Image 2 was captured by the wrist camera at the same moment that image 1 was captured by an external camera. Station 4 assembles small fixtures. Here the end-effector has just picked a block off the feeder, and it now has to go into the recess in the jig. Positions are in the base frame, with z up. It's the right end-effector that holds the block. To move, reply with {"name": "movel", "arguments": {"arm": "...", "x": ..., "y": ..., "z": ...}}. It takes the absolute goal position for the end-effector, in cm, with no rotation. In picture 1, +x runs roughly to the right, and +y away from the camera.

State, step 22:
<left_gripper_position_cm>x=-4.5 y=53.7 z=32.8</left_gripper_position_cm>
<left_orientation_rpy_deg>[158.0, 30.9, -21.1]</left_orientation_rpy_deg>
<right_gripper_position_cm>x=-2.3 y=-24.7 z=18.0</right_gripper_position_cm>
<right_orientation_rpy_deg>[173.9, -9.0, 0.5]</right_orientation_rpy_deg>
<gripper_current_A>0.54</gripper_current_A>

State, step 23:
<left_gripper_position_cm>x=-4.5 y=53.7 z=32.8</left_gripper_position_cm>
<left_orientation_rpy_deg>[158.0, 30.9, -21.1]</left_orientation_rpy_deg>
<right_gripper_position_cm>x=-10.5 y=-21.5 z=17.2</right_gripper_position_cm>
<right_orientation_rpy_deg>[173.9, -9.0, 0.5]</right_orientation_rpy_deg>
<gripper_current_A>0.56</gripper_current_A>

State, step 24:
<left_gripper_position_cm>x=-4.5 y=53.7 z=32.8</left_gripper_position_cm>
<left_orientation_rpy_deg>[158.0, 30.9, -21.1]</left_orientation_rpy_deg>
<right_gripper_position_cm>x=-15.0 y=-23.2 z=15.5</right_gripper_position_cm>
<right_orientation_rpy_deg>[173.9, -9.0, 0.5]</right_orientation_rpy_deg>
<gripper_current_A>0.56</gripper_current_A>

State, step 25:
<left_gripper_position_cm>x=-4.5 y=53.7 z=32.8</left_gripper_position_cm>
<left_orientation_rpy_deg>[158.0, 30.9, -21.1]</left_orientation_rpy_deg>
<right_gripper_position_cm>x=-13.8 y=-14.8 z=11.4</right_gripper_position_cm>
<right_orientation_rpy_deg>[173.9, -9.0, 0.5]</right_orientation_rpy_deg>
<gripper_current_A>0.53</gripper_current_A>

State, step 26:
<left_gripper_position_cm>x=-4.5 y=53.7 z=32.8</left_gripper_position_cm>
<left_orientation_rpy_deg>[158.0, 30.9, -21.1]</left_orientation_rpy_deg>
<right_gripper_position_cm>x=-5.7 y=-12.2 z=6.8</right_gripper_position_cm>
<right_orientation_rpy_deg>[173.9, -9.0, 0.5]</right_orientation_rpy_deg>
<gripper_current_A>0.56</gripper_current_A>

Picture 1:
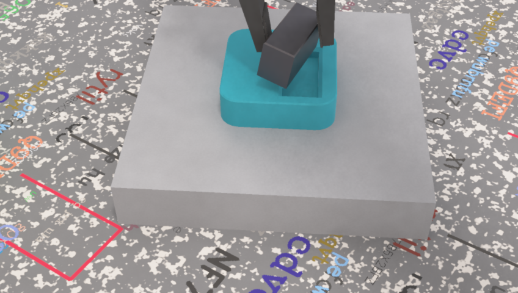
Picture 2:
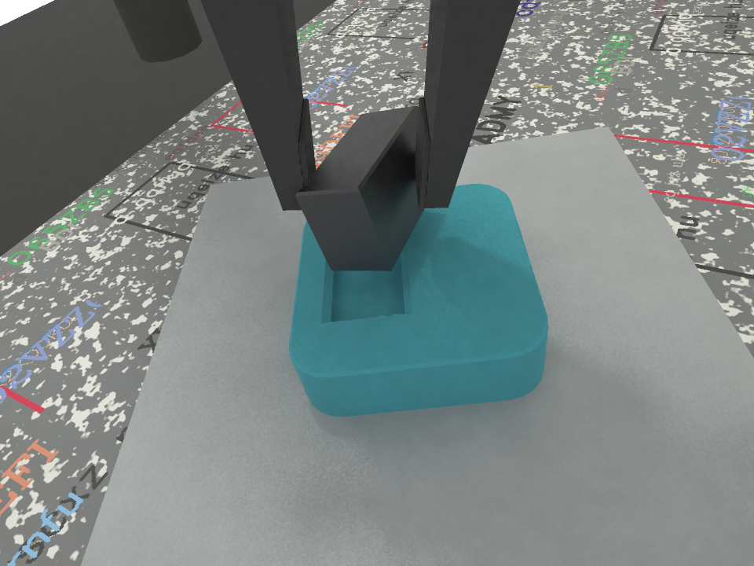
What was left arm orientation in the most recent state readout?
[158.0, 30.9, -21.1]
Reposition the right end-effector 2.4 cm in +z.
{"name": "movel", "arguments": {"arm": "right", "x": -5.7, "y": -12.2, "z": 9.2}}
